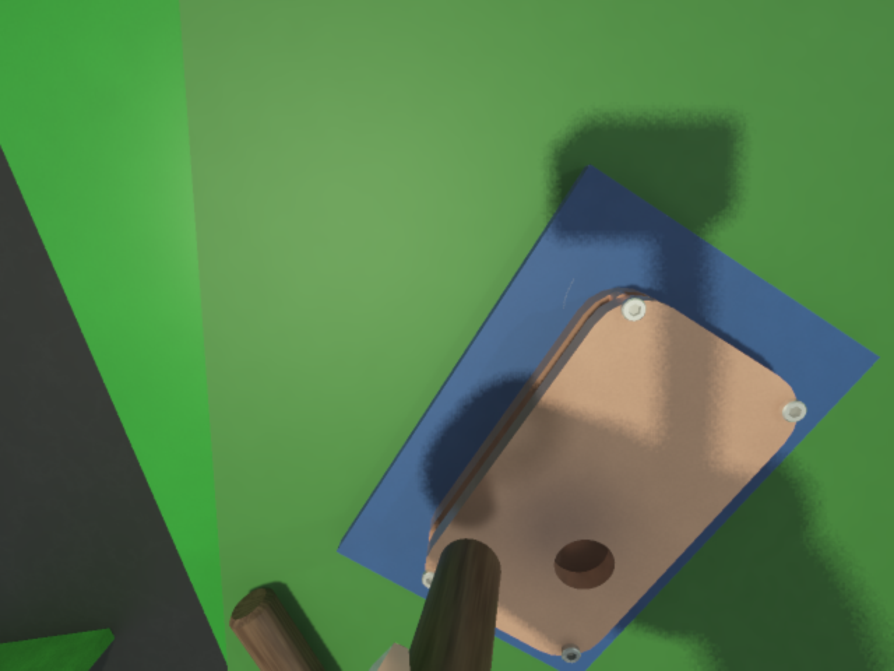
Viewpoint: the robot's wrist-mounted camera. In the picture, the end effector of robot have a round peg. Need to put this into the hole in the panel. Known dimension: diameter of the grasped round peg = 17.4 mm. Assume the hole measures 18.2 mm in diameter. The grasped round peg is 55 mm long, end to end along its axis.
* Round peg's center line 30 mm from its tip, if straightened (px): x=470, y=666
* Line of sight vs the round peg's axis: 34 degrees

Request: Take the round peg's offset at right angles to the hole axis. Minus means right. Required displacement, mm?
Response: -32 mm

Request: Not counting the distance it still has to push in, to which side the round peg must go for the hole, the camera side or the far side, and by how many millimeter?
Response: To the far side, 15 mm.

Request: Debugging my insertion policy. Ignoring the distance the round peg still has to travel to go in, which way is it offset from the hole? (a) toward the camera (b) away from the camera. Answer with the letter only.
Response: a
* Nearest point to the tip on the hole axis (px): x=593, y=594
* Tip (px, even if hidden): x=470, y=563
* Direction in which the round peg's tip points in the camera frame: [0.18, -0.12, 0.98]
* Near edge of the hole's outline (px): x=581, y=539
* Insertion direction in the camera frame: [0.05, -0.27, 0.96]

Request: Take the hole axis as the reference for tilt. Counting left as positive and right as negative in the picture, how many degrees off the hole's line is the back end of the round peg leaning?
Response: 6°

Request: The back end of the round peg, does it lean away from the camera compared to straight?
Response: No

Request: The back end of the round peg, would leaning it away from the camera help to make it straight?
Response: Yes
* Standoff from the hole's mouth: 11 mm
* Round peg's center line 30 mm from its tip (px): x=452, y=647
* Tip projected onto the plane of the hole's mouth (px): x=470, y=536
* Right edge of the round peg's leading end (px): x=494, y=562
